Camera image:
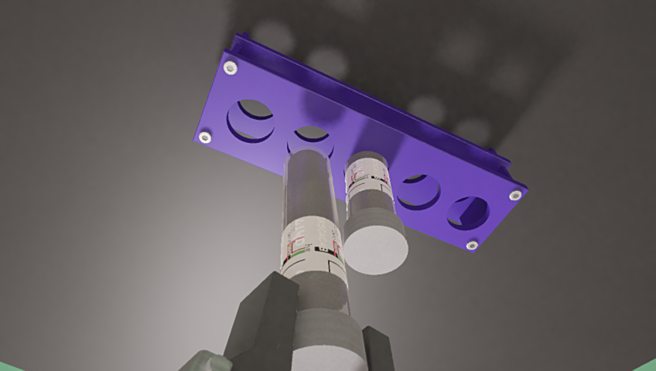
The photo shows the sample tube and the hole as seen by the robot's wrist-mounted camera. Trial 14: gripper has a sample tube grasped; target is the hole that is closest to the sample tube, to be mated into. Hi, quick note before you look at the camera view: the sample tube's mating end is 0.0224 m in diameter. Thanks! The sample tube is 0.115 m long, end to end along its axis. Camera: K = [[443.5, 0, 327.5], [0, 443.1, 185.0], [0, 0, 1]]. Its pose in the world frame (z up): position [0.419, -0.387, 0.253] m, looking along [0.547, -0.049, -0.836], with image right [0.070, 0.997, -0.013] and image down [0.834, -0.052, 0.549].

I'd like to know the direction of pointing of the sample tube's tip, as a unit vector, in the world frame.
[0.01, -0.08, -1.00]
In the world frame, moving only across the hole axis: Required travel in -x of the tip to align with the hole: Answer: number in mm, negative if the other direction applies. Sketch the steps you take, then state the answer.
Move right ≈ 0.7 mm, along [0.18, 0.98, 0.00]
Move away from the camera ≈ -1.1 mm, along [0.98, -0.18, 0.00]
x: 0.7 × 0.18 + -1.1 × 0.98 = -1.0 mm
Answer: 1.0
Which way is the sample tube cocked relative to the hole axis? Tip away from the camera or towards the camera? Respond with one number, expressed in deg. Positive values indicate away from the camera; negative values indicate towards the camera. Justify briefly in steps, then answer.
If it were straight, the sample tube would be seen about 31° from end-on
It's seen about 30° from end-on
Its back end leans 31 - 30 = 1° towards the camera, so its tip points away from the camera
Answer: 1
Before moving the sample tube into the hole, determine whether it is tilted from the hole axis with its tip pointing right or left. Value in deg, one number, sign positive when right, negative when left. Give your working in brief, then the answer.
Tip at (307, 165)
50 mm back along its center line: (310, 228)
If it were straight, that would be at (300, 230)
The difference has a component of 9.9 px right
At about 2.56 px/mm, that's 9.9 / 2.56 = 3.9 mm
Its back end leans asin(3.9 / 50) = 4° that way, so its tip points left
Answer: -4
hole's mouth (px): (310, 147)
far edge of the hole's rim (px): (308, 167)
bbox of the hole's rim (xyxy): [286, 125, 333, 167]
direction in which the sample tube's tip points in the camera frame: [-0.07, -0.54, 0.84]
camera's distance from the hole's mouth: 23.0 cm
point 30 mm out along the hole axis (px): (307, 178)
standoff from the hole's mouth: 16.4 mm
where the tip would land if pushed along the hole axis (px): (308, 148)
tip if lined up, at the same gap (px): (308, 163)
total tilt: 5°
